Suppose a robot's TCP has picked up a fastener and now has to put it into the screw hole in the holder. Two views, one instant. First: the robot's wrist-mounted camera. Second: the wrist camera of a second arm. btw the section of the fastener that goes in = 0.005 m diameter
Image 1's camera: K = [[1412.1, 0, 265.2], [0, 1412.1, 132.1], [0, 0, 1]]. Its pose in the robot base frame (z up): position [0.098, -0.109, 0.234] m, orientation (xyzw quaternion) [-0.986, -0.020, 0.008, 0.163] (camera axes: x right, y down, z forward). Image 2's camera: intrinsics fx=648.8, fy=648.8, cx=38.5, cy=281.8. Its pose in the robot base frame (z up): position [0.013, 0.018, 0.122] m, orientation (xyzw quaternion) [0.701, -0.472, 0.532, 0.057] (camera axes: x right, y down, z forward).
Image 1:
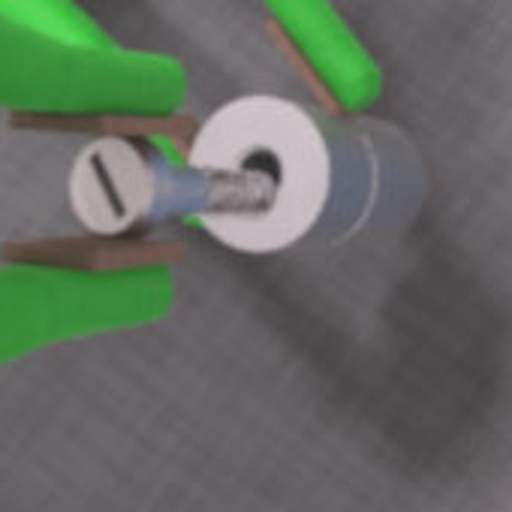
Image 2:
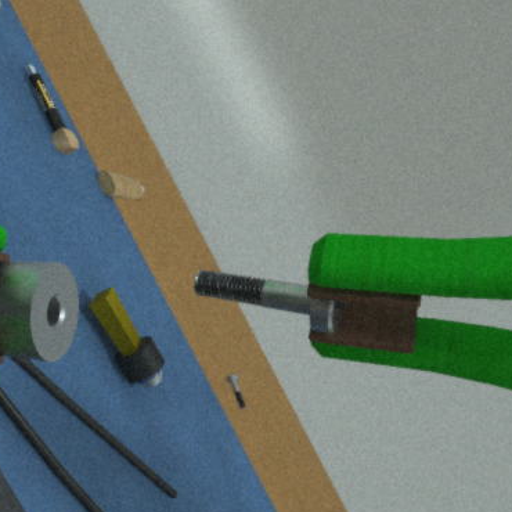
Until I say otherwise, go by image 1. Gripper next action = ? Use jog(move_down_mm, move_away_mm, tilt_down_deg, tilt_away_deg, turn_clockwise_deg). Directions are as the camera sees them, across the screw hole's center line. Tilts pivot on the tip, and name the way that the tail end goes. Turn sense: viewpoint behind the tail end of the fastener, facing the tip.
jog(-2.5, 11.5, 1, -9, 0)
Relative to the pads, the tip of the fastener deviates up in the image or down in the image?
down
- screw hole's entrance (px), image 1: (257, 173)
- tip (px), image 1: (257, 195)
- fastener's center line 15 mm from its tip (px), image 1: (169, 189)
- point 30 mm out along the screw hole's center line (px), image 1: (133, 163)
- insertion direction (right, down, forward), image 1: [0.41, 0.06, 0.91]
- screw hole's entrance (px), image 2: (56, 312)
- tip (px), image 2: (199, 282)
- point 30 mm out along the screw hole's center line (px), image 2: (214, 325)
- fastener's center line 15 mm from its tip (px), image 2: (282, 295)
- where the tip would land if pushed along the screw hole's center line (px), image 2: (80, 276)
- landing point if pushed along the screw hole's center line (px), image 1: (343, 200)
